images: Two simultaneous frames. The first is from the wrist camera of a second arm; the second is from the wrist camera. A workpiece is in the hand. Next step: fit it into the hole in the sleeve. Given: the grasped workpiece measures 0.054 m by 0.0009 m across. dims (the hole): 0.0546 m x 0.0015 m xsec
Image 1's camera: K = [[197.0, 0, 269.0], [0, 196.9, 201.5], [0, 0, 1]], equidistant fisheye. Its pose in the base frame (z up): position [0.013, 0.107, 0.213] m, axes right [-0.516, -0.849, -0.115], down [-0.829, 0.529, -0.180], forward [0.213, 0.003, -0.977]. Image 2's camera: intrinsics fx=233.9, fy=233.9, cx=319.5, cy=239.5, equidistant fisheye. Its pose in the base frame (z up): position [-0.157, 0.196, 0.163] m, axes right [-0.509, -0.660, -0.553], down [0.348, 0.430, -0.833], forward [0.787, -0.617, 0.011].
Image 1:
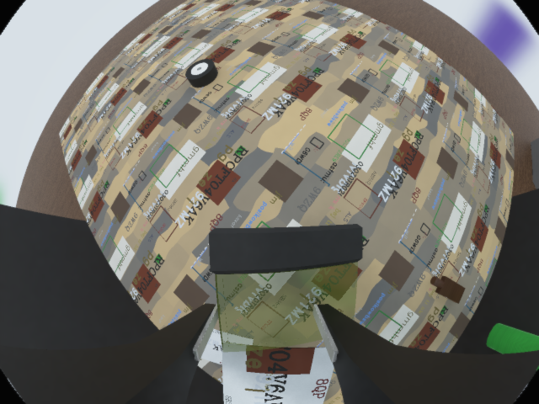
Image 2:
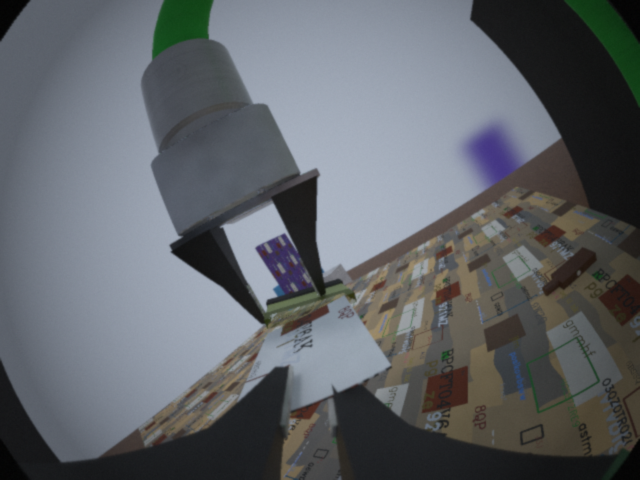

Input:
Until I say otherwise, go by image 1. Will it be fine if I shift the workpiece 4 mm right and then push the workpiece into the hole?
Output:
No. Tilt the workpiece's rear end 5° right and 2° to the far side, pivoting on its tip. Turn it 12° clockwise, as seen from its rear end. Then make that move, and slide it straight in.
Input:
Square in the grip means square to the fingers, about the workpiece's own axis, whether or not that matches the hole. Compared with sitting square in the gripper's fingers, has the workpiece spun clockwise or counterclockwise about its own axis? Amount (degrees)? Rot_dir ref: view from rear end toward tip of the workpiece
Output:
27° counterclockwise
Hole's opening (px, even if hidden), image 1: (291, 341)
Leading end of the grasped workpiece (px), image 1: (281, 347)
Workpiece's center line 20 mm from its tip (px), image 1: (277, 377)
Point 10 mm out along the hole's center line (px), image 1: (290, 357)
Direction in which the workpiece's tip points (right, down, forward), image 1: [0.07, -0.99, 0.14]
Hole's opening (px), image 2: (311, 311)
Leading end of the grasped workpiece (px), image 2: (305, 316)
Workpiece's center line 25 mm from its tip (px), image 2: (304, 330)
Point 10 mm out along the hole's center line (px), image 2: (313, 316)
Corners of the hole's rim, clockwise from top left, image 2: (270, 322), (350, 297), (351, 299), (271, 324)
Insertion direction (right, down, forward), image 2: [-0.14, 0.02, 0.99]
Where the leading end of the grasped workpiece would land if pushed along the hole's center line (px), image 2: (305, 314)
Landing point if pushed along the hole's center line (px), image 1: (281, 342)
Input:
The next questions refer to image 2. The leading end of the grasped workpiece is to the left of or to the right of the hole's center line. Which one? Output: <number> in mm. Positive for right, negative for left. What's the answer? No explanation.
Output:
-4
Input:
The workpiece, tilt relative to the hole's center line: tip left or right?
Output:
Right
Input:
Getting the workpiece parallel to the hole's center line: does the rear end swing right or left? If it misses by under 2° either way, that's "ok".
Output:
Right
